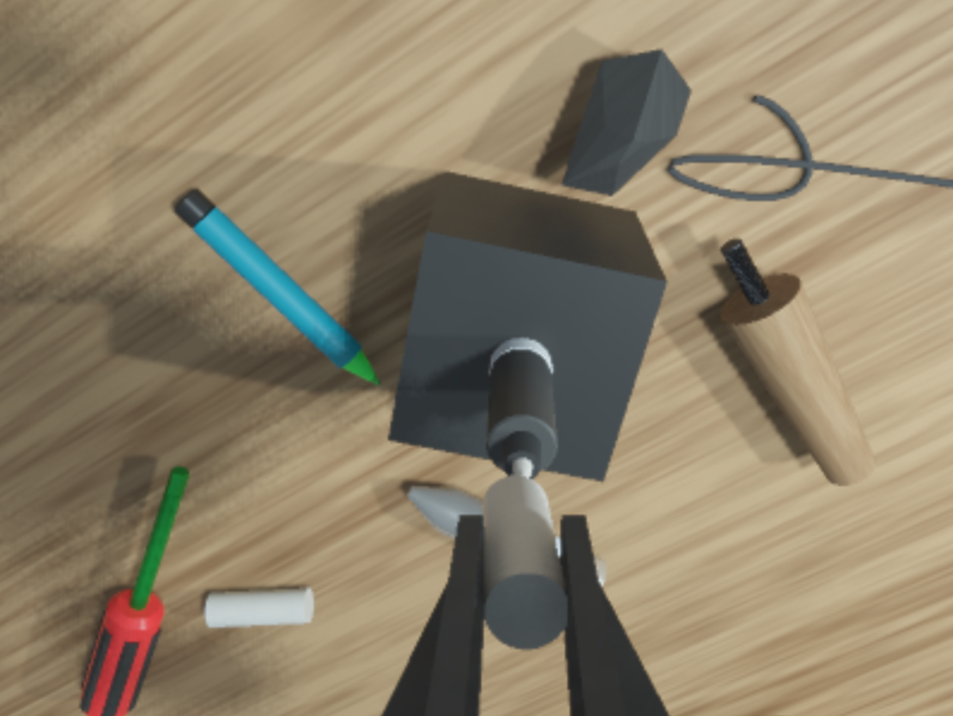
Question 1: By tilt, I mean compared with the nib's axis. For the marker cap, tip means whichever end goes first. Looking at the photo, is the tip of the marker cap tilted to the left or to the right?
To the left.

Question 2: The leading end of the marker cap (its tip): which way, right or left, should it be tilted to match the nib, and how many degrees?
Right, 3°

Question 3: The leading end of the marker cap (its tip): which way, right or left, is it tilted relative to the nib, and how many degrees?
Left, 3°

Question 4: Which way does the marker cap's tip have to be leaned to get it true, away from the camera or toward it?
Toward

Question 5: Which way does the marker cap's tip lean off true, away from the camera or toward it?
Away

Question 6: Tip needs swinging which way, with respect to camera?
Toward the camera.

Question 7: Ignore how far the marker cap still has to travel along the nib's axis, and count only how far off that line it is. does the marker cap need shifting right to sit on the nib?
yes

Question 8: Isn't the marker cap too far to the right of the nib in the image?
No
